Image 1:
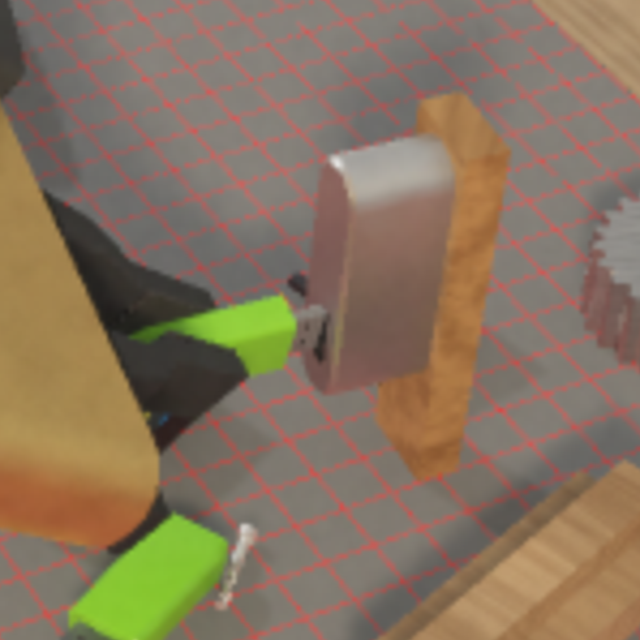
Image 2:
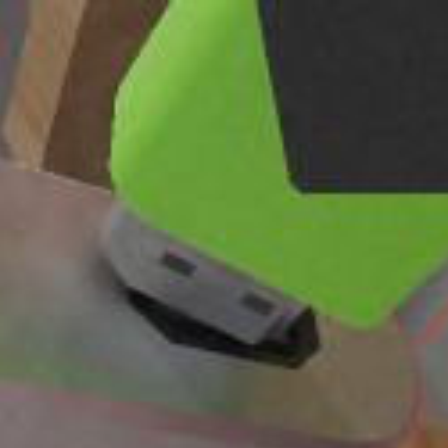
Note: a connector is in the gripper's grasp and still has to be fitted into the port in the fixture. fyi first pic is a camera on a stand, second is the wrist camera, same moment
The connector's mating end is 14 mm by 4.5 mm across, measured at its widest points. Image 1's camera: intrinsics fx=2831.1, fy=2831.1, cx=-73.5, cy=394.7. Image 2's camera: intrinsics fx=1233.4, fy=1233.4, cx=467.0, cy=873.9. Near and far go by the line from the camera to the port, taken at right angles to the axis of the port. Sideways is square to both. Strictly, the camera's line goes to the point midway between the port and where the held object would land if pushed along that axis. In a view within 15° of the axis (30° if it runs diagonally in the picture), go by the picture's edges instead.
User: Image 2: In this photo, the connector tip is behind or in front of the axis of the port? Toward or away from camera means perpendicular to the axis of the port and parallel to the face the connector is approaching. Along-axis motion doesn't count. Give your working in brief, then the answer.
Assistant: Image 2: tip at (192, 291), port at (228, 315)
Image 1: tip at (317, 323), port at (319, 332)
Let g be the gap along the axis, d the offset away from image 2's camera, and s the offset to the right in image 2
s ≈ -2.8 mm
In image 2 it looks -0.7 mm out along the axis: 0.71 g + 0.7 d + 0.01 s = -0.7
In image 1 it looks -2.2 mm across the axis (down is positive): 1.0 d + 0.06 s = -2.2
Solving: g = 1.1 mm, d = -2.0 mm
So: In front
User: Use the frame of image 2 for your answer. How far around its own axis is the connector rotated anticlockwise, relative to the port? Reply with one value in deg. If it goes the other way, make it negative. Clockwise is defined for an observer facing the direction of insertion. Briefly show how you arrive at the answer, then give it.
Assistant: Across its tip, its midline runs from (99, 246) to (277, 333)
Matched to the port, that would run from (100, 268) to (275, 312)
So it's rolled about 14° clockwise
So: -14
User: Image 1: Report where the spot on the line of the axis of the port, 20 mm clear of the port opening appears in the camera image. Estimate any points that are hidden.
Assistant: (243, 351)
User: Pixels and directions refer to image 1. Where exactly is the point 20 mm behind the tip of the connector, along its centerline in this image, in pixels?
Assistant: (240, 342)
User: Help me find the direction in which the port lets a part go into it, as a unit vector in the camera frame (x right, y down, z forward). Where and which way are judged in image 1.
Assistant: [0.94, -0.23, 0.24]
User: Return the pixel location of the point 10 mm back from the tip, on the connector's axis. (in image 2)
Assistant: (261, 207)
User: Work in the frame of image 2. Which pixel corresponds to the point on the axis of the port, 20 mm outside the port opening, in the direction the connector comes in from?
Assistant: (381, 141)
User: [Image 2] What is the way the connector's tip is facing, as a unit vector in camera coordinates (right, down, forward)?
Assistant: [-0.63, 0.20, 0.75]
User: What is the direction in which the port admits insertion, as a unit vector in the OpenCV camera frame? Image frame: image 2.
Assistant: [-0.63, 0.20, 0.75]
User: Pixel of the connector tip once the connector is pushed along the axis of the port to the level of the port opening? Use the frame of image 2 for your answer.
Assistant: (185, 300)
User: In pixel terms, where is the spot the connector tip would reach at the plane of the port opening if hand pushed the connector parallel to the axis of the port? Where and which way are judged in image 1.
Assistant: (321, 322)
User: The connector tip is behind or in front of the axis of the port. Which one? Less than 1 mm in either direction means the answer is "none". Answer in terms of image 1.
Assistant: In front
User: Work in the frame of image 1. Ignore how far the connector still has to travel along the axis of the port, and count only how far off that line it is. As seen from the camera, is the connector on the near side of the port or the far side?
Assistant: near
